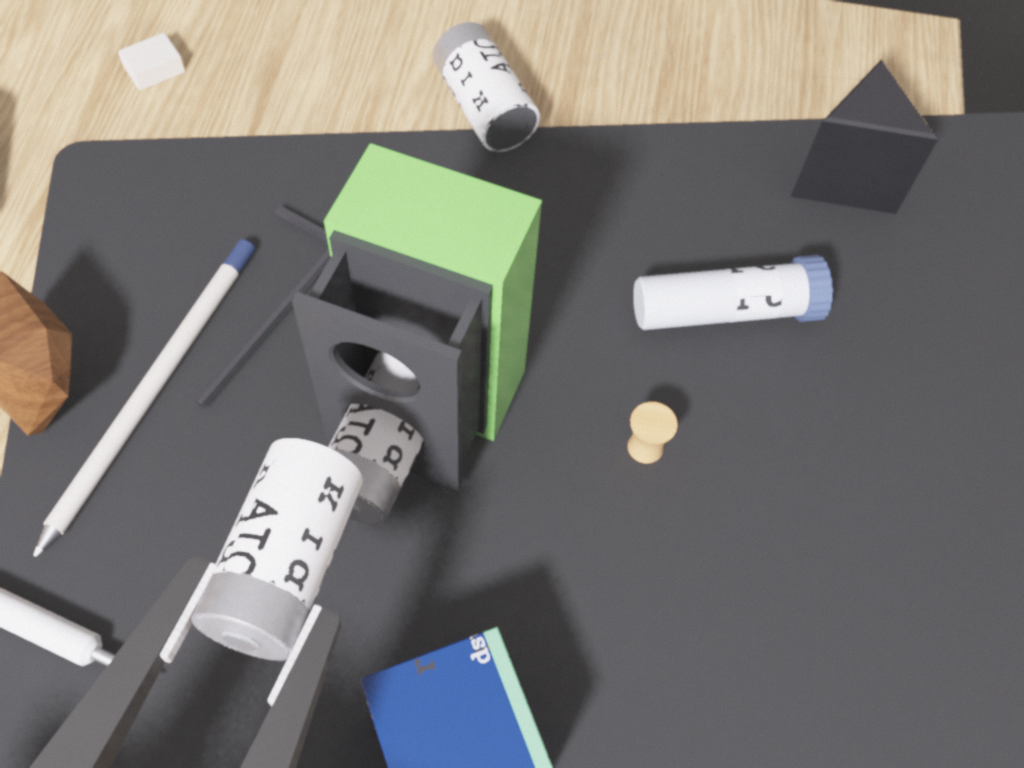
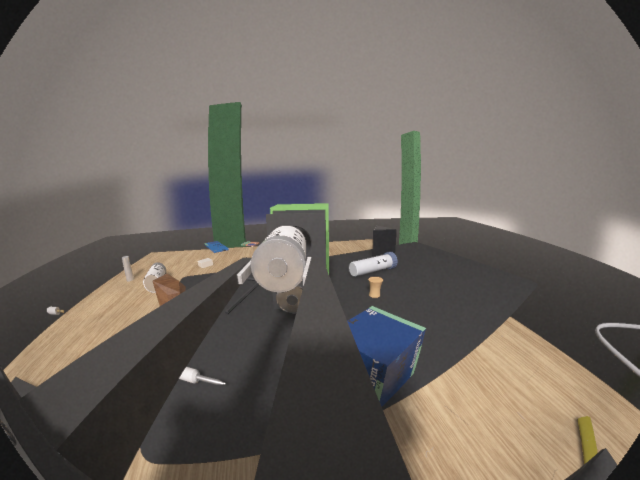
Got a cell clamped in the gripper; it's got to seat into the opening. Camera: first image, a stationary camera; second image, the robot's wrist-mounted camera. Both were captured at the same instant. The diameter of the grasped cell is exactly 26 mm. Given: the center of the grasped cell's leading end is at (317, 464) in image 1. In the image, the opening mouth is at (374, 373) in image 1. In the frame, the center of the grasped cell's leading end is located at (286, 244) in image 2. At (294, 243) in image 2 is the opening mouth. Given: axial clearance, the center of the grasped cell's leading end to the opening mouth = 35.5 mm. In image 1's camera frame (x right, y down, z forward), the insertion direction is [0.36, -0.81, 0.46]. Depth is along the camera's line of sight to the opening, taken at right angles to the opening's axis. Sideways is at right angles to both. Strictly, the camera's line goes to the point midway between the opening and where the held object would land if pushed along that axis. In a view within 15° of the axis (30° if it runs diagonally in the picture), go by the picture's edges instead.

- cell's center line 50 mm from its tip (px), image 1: (241, 638)
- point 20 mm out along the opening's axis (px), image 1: (344, 430)
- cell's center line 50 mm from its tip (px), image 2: (277, 267)
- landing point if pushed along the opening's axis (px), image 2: (294, 233)
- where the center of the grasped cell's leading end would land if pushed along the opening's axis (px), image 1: (373, 358)
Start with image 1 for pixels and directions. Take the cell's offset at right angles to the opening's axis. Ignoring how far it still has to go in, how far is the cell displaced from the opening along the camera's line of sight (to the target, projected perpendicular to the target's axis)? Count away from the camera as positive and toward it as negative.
-8.2 mm
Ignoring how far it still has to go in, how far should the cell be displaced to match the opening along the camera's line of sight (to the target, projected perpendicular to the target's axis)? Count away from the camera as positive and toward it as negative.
+8.2 mm
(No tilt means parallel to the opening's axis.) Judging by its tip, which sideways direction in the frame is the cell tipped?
Left
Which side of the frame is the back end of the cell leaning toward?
Right
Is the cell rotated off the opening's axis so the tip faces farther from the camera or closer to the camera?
farther
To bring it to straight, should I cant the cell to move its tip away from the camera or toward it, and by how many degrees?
Tip toward the camera, 5°
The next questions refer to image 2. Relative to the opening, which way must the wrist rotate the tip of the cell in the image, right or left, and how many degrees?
Right, 3 degrees
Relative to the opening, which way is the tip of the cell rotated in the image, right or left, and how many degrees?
Left, 3 degrees
